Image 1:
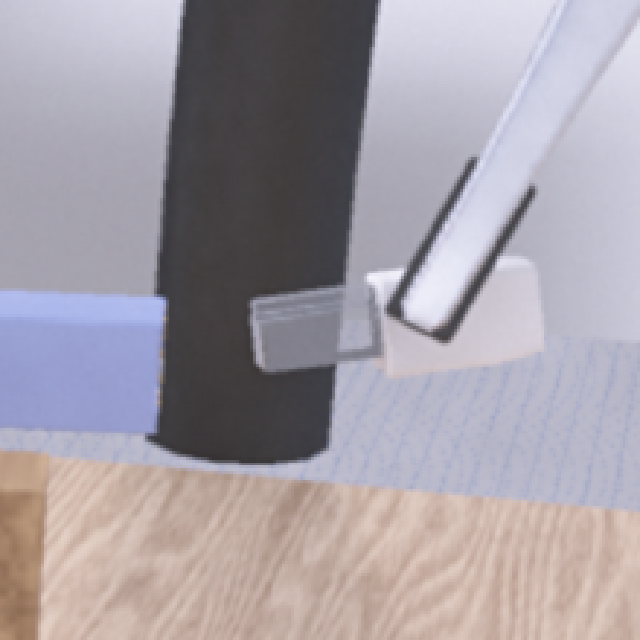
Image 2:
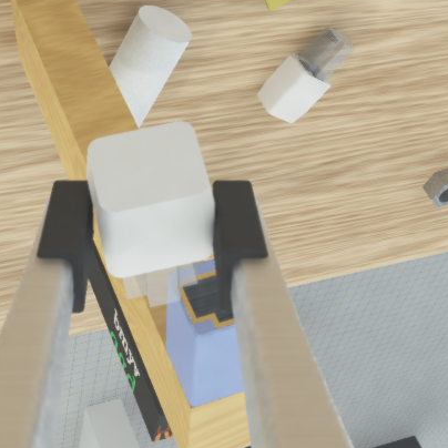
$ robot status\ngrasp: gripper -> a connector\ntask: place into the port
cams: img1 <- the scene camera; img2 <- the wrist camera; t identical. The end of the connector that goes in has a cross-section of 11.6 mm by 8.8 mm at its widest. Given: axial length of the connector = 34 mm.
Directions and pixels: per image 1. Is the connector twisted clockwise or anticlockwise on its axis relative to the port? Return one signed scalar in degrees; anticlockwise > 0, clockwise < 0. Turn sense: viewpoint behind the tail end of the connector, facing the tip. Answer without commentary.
-8
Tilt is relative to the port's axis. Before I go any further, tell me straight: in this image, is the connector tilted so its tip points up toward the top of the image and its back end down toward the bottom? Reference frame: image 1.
No
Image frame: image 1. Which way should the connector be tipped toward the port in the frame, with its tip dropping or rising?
rising
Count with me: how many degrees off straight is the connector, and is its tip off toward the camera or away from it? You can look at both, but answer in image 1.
4 degrees, toward the camera.
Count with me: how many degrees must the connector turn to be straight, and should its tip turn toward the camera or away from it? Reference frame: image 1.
4 degrees, away from the camera.
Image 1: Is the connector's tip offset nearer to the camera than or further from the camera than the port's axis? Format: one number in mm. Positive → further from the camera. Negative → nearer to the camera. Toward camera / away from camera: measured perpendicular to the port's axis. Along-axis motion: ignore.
+11.7
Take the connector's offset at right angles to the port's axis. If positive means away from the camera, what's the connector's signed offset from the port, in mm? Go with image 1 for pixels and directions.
+11.7 mm
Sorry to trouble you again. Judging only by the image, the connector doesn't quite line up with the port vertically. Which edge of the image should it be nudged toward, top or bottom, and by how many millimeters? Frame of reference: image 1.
Bottom, 3.5 mm
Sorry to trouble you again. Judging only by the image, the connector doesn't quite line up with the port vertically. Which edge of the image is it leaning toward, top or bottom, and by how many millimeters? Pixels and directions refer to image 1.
Top, 3.5 mm
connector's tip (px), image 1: (257, 343)
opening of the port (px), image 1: (160, 366)
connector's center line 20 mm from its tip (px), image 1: (415, 320)
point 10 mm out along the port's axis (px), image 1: (240, 370)
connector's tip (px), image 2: (157, 273)
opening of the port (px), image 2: (221, 291)
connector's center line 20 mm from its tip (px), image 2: (152, 217)
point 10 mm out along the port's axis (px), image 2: (225, 257)
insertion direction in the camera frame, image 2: [0.00, 0.61, 0.79]
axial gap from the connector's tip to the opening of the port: 12.0 mm
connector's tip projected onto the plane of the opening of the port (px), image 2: (157, 314)
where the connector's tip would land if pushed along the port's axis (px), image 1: (163, 339)
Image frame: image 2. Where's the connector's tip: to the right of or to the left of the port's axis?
left
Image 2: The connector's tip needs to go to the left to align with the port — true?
no
